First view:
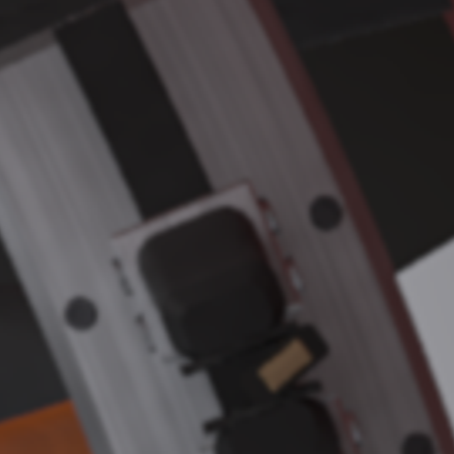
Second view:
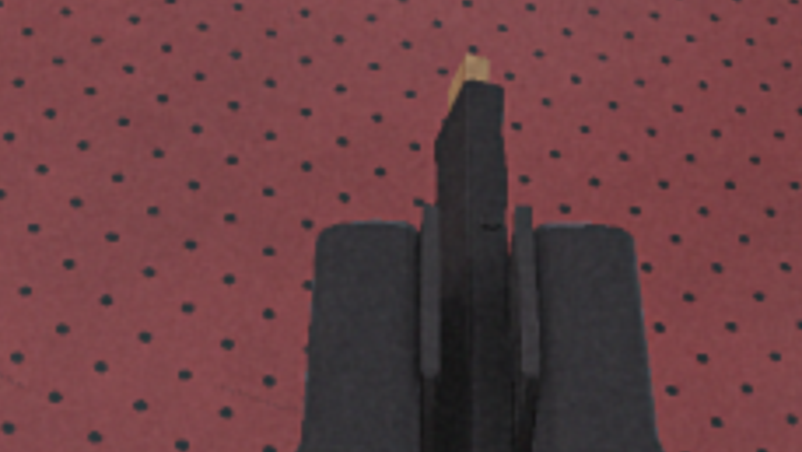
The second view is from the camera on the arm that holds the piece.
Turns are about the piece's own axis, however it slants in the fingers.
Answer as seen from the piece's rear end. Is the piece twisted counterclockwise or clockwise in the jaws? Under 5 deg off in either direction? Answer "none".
clockwise
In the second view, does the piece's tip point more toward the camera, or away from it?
away
